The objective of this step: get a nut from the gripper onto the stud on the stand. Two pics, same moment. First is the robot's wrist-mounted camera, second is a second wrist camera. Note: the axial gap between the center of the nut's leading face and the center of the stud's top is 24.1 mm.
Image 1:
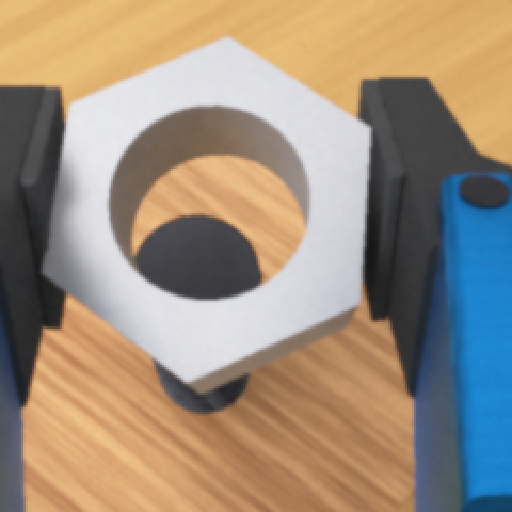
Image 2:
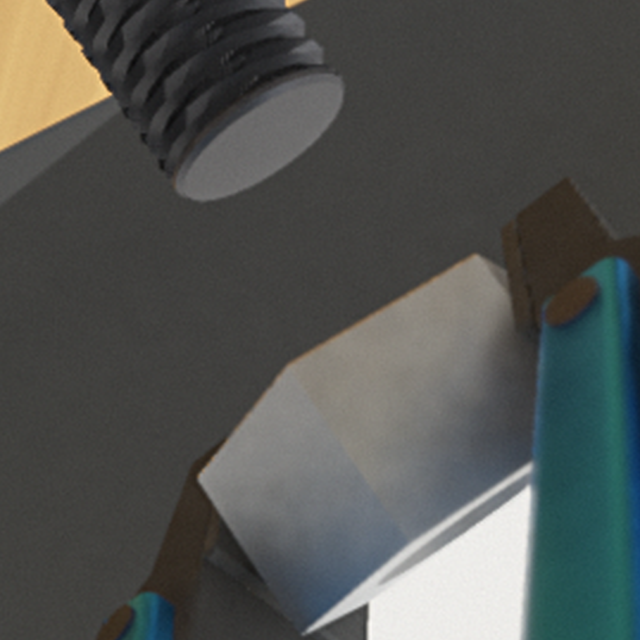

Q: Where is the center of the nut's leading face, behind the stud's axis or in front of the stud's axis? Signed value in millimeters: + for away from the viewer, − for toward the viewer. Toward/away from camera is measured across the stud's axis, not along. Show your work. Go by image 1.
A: Image 1: leading end at (218, 237), stud at (195, 274)
Image 2: leading end at (367, 372), stud at (264, 143)
Let g be the gap along the axis, d the offset away from image 1's camera, and s the offset to the right in image 1
s ≈ 3.3 mm
In image 1 it looks 4.1 mm out along the axis: 0.29 g + 0.95 d - 0.04 s = 4.1
In image 2 it looks 22.3 mm out along the axis: 0.94 g + 0.3 d + 0.13 s = 22.3
Solving: g = 24.2 mm, d = -2.9 mm
Final answer: -2.9

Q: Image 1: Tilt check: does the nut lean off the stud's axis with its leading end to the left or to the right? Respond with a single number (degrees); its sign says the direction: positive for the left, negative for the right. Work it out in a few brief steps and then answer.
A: Leading end at (218, 237)
10 mm back along its center line: (213, 216)
If it were straight, that would be at (218, 207)
The difference has a component of 5.6 px to the left
At about 9.06 px/mm, that's 5.6 / 9.06 = 0.6 mm
Its rear end leans asin(0.6 / 10) = 3° that way, so its leading end points to the right
Final answer: -3

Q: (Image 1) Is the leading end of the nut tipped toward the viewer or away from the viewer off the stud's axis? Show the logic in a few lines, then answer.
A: Leading end at (218, 237)
10 mm back along its center line: (213, 216)
If it were straight, that would be at (218, 207)
The difference has a component of 8.6 px toward the viewer
At about 8.47 px/mm, that's 8.6 / 8.47 = 1.0 mm
Its rear end leans asin(1.0 / 10) = 6° that way, so its leading end points away from the viewer
Final answer: Away

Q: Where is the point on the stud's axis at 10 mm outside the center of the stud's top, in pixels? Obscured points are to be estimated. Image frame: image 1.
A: (193, 252)

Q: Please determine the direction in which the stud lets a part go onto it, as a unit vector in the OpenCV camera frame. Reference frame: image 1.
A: [0.00, 0.40, 0.92]

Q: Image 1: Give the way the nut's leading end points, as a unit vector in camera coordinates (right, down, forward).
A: [0.06, 0.30, 0.95]

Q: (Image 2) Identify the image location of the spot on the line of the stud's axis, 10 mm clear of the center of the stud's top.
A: (322, 228)

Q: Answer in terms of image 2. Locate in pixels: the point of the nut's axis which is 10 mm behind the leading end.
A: (427, 458)

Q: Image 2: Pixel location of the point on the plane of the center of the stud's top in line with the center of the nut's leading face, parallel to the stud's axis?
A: (225, 163)

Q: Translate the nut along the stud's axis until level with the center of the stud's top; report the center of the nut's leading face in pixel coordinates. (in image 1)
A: (219, 293)

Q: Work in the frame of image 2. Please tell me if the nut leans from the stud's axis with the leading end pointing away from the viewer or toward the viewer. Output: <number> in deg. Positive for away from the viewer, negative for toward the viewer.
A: 7

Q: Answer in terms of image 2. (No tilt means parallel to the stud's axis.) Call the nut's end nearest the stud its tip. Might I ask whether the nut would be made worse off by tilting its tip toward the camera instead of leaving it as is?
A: No
